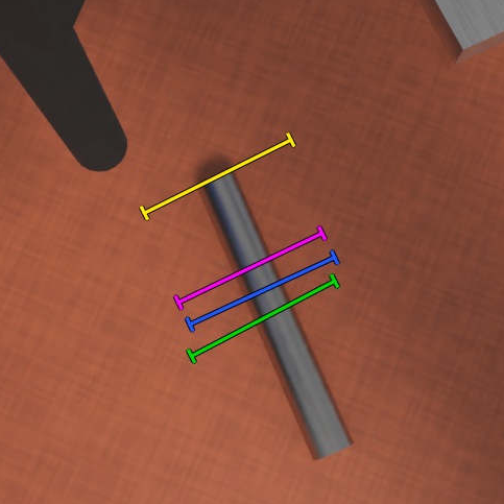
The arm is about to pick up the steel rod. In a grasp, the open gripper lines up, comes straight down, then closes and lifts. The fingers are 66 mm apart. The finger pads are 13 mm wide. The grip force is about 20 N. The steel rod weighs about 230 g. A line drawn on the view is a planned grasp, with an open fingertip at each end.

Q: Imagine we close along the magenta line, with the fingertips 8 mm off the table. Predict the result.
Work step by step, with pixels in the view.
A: Open fingertips: (178, 302) and (322, 233)
Way in: clear.
The fingers overlap it by 10 mm from their tips.
Width at the pads: 16 mm
Once gripped, the pads press on it about 5° from head-on.
Weight: about 230 g
Center of mass: (273, 312), 21 mm horizontally from the middle of where it's gripped
The pads can hold that.
Answer: It's held firmly, and lifts cleanly.
